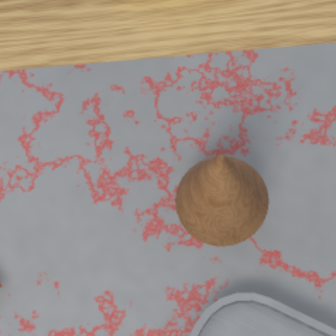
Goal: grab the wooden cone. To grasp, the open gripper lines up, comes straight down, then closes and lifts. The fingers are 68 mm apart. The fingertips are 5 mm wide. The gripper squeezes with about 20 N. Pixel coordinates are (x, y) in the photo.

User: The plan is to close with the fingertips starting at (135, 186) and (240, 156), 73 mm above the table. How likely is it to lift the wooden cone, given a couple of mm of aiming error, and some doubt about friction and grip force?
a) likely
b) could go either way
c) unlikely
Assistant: b
